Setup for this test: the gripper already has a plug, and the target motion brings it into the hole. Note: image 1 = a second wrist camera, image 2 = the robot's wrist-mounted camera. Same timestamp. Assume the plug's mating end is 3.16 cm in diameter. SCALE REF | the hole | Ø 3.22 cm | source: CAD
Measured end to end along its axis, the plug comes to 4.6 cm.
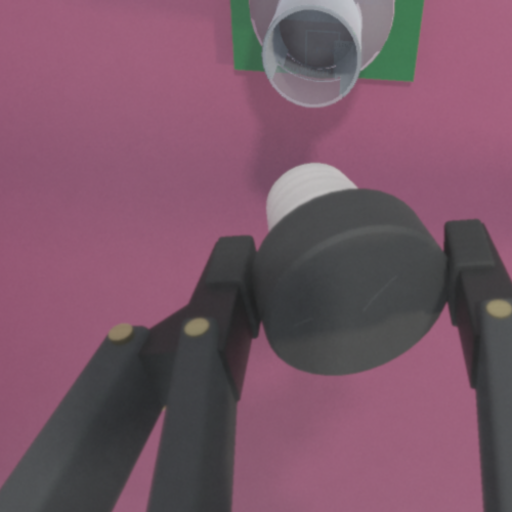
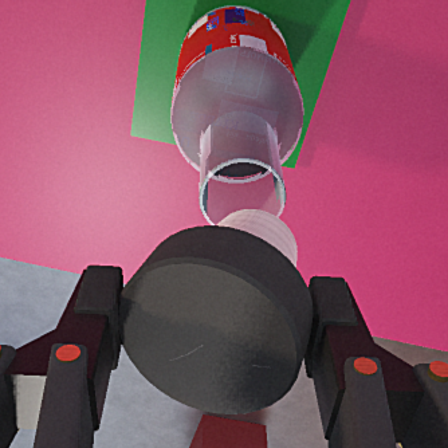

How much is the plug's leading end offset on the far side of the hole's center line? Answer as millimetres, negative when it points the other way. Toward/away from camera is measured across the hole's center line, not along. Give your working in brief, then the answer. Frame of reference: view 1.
View 1: leading end at (310, 203), hole at (311, 59)
View 2: leading end at (254, 249), hole at (242, 199)
Let g be the gap along the axis, d the offset away from view 1's camera, and s the offset to the right in view 1
s ≈ 6.2 mm
In view 1 it looks 37.2 mm out along the axis: 0.29 g + 0.96 d - 0.05 s = 37.2
In view 2 it looks 14.2 mm out along the axis: 0.5 g - 0.79 d - 0.36 s = 14.2
Solving: g = 64.0 mm, d = 19.7 mm
=> 19.7
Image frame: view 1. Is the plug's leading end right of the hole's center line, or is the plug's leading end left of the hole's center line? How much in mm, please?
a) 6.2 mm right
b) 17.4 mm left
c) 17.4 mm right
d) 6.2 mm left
a
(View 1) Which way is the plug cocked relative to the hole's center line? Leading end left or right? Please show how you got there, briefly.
Leading end at (310, 203)
30 mm back along its center line: (341, 267)
If it were straight, that would be at (302, 266)
The difference has a component of 39.0 px right
At about 4.13 px/mm, that's 39.0 / 4.13 = 9.4 mm
Its back end leans asin(9.4 / 30) = 18° that way, so its leading end points left
=> left
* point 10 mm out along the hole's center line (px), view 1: (310, 68)
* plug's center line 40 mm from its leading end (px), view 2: (212, 329)
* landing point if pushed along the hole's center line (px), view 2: (245, 150)
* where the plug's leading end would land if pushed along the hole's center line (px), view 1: (320, 116)
